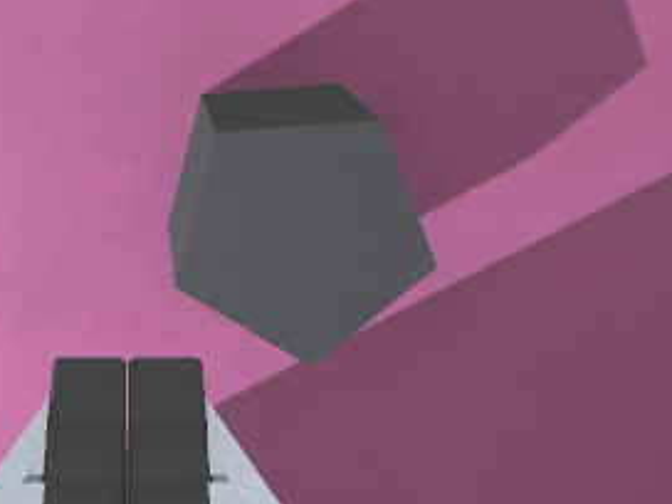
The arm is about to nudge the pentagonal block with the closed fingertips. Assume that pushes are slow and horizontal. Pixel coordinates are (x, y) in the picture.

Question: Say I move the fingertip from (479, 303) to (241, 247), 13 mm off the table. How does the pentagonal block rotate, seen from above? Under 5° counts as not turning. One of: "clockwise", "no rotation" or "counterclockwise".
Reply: clockwise
